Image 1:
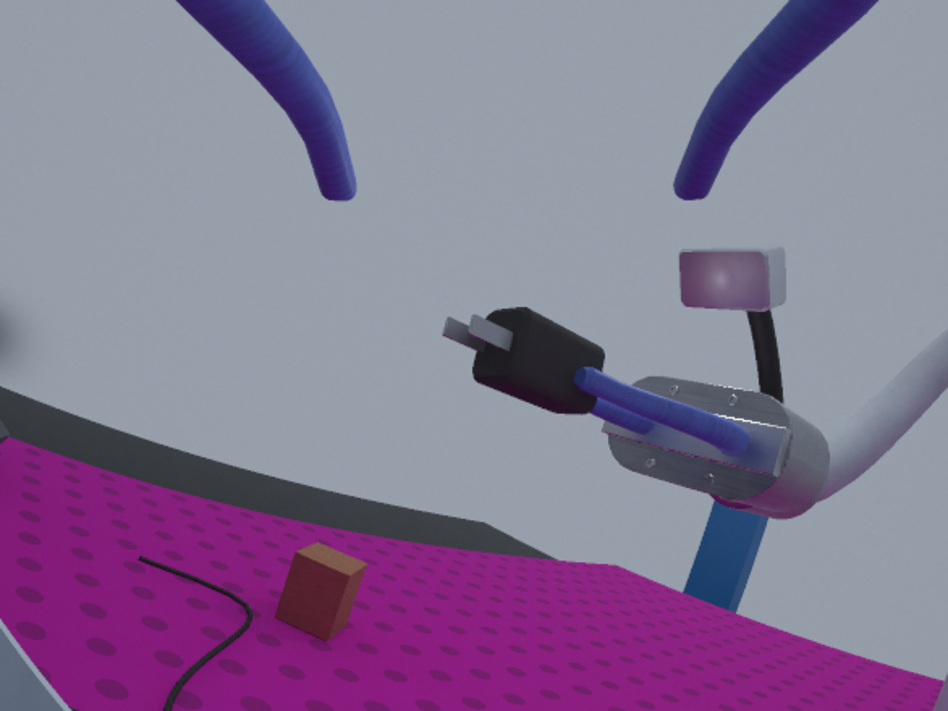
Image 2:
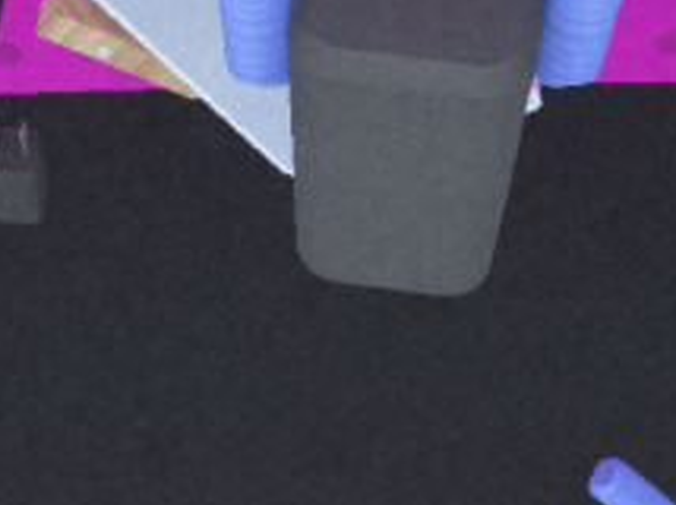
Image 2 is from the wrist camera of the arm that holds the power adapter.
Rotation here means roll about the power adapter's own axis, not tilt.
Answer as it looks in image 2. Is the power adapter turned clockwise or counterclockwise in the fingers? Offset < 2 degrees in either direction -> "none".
Clockwise

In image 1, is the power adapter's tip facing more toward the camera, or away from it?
Toward

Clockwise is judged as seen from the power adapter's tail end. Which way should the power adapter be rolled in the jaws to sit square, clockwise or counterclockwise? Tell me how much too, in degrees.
9 degrees counterclockwise
